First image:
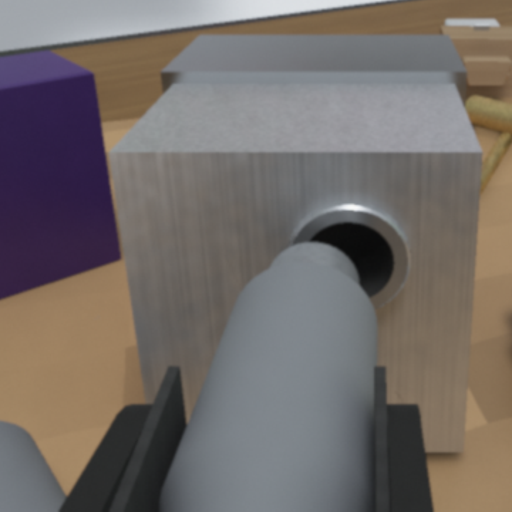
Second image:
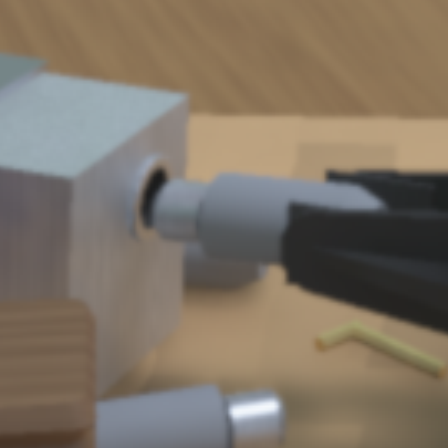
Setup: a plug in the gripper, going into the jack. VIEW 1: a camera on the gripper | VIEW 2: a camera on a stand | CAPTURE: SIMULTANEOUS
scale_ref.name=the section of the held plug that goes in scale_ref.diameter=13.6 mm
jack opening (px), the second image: (154, 198)
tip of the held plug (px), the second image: (162, 208)
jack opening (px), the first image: (348, 262)
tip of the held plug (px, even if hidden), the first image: (314, 278)
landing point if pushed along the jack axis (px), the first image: (316, 262)

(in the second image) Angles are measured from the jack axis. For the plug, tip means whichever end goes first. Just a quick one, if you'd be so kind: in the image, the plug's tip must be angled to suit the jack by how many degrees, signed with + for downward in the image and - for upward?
-3°

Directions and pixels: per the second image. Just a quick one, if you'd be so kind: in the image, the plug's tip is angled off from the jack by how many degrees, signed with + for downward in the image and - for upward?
+3°
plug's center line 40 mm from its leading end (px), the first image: (276, 471)
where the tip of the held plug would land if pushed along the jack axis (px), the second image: (144, 206)
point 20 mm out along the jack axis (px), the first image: (344, 340)
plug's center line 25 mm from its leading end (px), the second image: (263, 220)

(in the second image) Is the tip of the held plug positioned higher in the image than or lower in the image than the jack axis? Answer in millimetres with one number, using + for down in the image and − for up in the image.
2.1

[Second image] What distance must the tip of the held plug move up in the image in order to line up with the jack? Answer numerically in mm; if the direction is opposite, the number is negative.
2.1
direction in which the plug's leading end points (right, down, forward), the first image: [0.02, -0.33, 0.95]
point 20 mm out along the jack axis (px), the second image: (234, 210)

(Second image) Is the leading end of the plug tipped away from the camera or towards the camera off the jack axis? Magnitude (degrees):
away, 2 degrees

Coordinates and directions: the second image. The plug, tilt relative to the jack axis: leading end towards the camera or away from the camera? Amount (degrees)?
away, 2 degrees

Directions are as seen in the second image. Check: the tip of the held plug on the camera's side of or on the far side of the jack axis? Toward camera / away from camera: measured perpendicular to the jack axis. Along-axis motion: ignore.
camera's side
